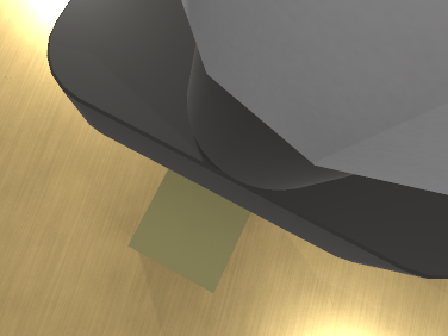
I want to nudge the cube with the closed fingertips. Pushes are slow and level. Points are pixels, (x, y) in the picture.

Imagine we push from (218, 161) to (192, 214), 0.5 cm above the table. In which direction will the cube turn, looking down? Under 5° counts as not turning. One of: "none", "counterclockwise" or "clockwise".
none
